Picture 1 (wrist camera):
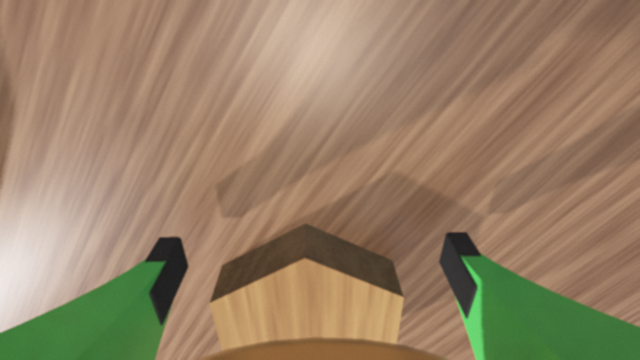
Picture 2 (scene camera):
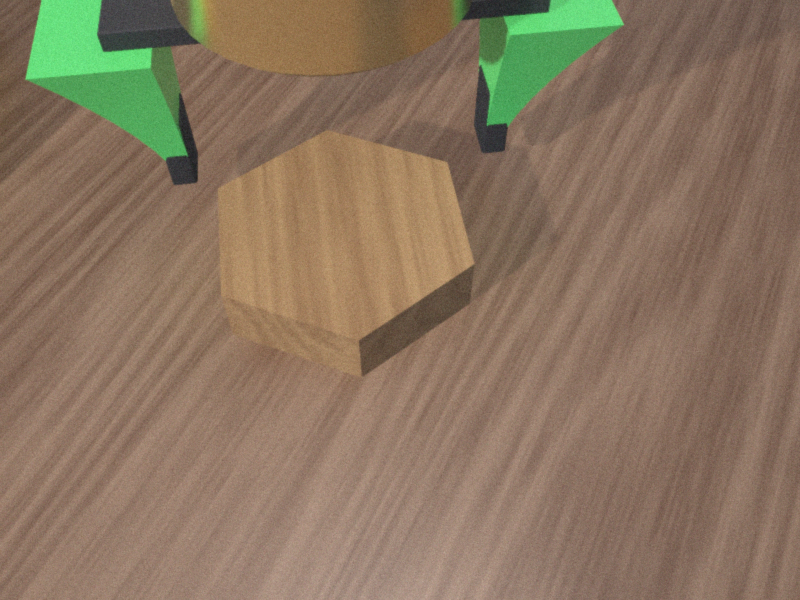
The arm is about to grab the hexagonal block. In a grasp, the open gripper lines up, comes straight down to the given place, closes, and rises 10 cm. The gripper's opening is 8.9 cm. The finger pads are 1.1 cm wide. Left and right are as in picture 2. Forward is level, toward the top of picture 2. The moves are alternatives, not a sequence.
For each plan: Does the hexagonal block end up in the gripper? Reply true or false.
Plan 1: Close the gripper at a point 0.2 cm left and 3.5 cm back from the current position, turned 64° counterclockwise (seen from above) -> true
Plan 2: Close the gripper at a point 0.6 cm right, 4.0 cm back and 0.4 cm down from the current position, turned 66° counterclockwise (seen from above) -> true
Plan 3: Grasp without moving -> false
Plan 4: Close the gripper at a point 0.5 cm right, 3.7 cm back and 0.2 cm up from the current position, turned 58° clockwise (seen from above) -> true
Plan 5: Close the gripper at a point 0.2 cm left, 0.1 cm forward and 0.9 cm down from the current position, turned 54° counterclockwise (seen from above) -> false
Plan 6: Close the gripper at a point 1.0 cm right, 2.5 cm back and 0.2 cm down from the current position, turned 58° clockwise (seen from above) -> true
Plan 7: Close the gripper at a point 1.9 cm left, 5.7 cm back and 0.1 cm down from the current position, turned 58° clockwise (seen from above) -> false
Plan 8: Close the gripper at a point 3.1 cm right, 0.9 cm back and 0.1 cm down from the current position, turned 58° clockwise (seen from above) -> false
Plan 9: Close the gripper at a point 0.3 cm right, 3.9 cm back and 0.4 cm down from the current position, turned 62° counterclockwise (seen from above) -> true
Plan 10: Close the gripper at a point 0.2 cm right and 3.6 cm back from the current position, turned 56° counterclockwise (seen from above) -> true
